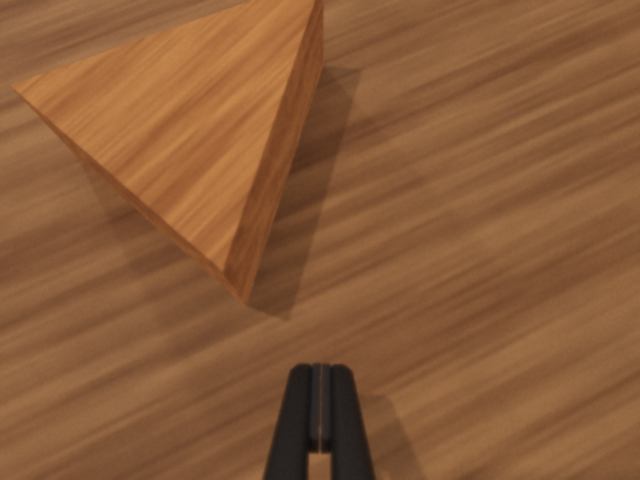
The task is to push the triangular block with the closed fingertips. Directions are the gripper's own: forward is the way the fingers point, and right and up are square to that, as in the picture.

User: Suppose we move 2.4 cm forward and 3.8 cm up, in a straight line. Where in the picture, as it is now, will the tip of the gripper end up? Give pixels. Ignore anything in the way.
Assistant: (324, 140)

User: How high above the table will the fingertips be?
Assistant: 4.1 cm

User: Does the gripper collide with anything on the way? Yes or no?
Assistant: No
